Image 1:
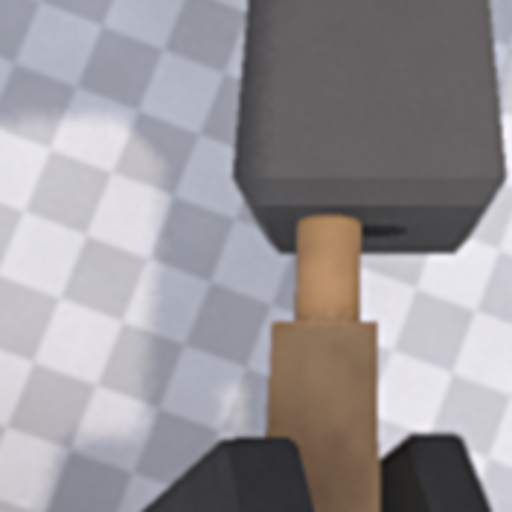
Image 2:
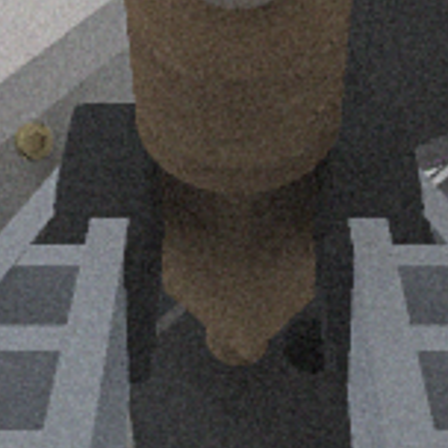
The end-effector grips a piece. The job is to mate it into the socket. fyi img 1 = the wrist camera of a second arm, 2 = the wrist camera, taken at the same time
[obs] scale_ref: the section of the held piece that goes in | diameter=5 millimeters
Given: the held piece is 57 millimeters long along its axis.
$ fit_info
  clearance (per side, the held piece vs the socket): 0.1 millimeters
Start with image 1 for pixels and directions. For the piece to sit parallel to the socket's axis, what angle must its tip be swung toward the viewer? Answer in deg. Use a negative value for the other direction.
0

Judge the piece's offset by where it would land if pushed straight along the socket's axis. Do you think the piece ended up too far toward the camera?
Yes

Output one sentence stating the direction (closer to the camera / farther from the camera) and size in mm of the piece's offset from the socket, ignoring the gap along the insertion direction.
The piece is 4.7 mm closer to the camera.

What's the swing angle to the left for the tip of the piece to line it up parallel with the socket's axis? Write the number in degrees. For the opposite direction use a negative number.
0
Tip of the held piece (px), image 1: x=329, y=221
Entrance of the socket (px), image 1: x=377, y=231
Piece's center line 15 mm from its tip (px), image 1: x=324, y=451
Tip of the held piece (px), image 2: x=238, y=339
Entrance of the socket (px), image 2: x=314, y=344
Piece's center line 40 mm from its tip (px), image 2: x=238, y=9
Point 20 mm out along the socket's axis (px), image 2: x=327, y=208
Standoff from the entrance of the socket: 0.02 cm
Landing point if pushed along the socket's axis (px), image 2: x=238, y=340
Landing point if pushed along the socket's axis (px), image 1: x=329, y=219

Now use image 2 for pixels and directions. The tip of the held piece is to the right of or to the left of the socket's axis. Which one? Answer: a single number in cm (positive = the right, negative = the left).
-0.62
